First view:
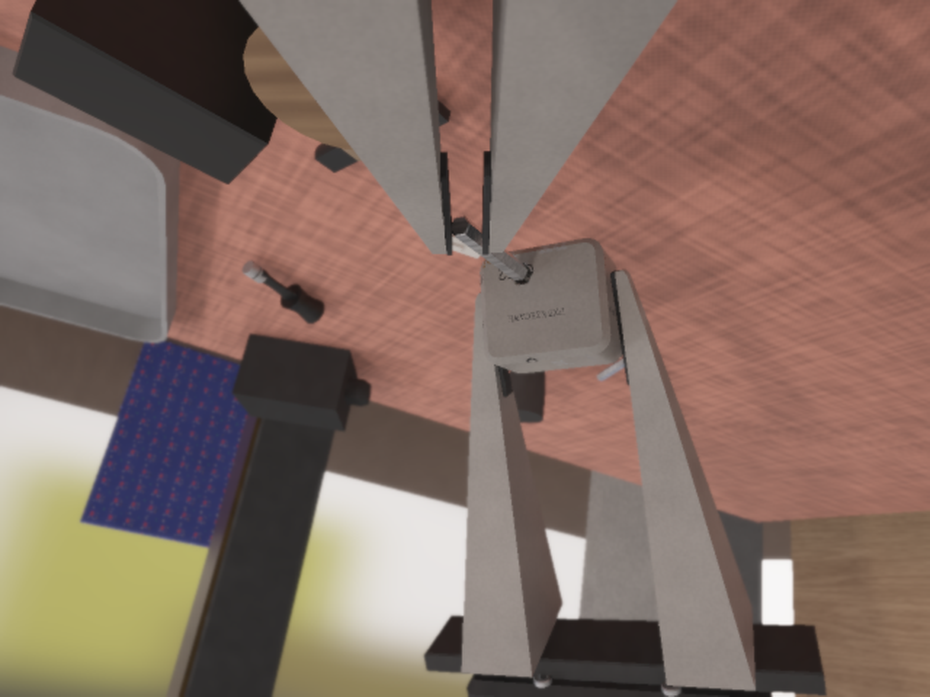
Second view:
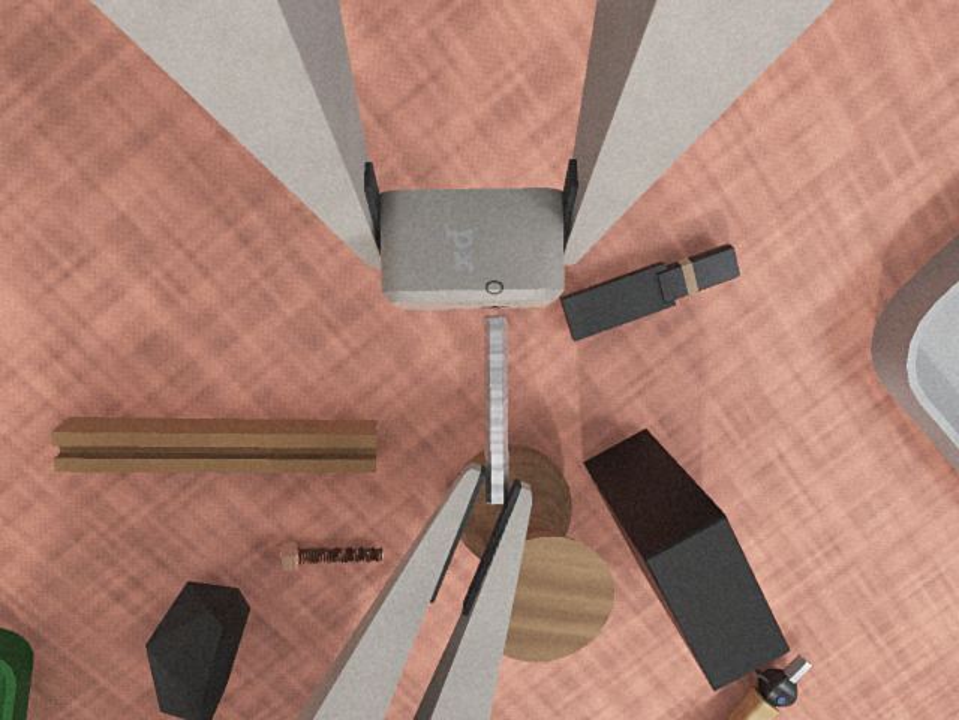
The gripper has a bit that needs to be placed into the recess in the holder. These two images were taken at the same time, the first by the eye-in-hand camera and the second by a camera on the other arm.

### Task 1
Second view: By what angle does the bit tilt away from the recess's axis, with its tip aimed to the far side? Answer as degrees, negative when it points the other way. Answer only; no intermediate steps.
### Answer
0.4

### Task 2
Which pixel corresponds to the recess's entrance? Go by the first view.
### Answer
(521,273)

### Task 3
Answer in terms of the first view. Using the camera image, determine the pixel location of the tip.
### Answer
(519,272)

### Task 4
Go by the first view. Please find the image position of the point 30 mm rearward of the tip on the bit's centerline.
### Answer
(473,236)

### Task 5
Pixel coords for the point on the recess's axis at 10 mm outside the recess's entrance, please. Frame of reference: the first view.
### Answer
(507,263)

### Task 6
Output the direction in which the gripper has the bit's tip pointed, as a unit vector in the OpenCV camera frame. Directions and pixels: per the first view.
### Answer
[0.39, 0.15, 0.91]

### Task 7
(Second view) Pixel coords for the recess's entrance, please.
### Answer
(495,307)

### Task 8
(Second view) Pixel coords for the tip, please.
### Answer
(495,316)

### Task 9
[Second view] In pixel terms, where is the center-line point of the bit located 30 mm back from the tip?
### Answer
(496,466)

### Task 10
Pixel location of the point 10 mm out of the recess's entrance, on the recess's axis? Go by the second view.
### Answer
(495,357)

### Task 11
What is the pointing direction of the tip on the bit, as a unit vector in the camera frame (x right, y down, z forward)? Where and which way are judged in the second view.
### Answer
[-0.01, -1.00, -0.01]

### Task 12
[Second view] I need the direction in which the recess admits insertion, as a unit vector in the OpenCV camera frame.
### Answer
[-0.02, -1.00, -0.01]

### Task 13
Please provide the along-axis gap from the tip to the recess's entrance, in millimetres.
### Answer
2 mm

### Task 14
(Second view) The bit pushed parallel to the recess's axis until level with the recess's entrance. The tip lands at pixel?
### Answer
(495,307)

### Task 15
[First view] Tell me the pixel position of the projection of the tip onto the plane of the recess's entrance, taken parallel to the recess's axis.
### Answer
(521,273)
